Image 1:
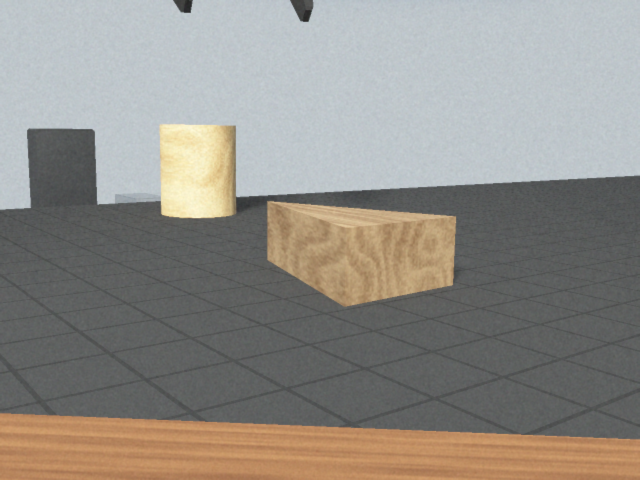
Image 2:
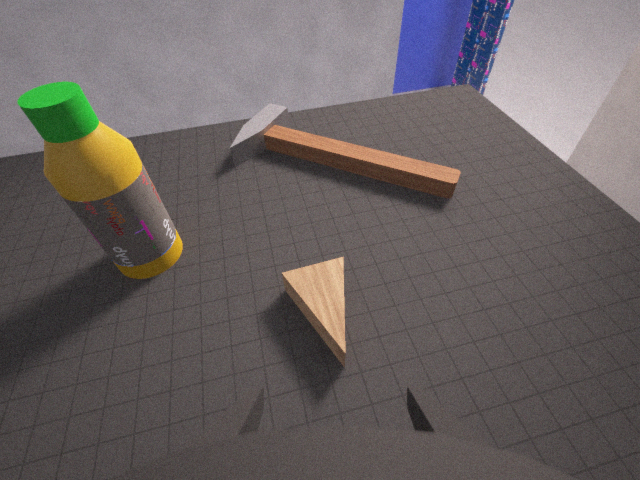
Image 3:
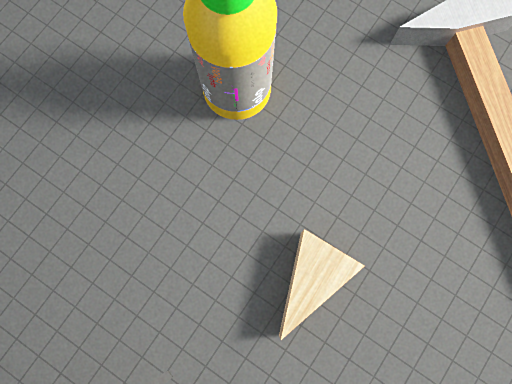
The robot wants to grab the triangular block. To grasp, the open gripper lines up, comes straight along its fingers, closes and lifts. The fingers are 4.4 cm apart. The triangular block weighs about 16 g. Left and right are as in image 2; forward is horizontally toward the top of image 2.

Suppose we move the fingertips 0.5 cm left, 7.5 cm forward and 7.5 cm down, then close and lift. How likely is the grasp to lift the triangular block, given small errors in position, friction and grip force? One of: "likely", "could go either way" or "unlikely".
likely

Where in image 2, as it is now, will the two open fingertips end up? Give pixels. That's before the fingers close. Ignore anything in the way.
[287, 308] and [358, 307]

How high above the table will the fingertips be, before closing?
1.3 cm
